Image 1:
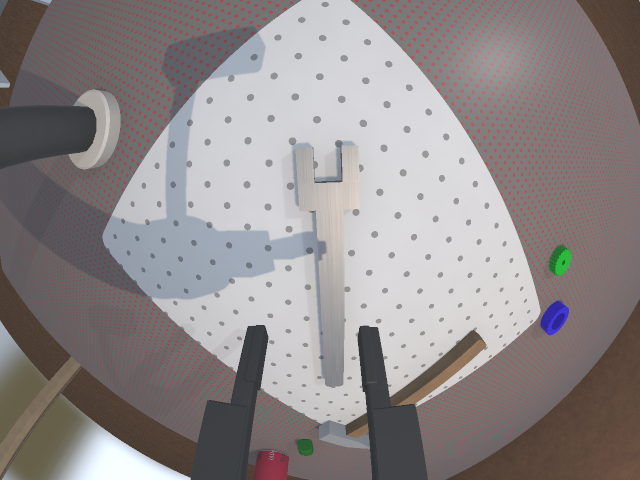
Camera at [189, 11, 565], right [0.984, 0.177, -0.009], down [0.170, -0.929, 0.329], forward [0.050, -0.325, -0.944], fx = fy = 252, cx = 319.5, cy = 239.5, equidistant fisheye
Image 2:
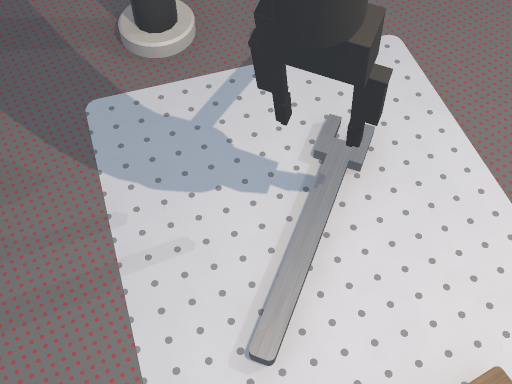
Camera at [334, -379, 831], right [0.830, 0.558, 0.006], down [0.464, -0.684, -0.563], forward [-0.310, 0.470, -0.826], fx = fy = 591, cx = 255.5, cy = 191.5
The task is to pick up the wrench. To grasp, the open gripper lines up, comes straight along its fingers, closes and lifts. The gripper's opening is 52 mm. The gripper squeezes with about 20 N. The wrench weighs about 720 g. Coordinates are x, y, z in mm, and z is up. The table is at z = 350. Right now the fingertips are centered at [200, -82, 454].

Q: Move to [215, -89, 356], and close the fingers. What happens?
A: It's held firmly, and lifts cleanly.

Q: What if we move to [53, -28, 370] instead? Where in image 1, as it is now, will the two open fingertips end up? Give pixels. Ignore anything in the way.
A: [142, 185] and [186, 180]

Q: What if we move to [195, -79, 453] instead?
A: [258, 325] and [349, 326]

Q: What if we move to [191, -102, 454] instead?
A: [250, 351] and [334, 354]

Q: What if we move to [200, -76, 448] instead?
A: [269, 316] and [359, 317]
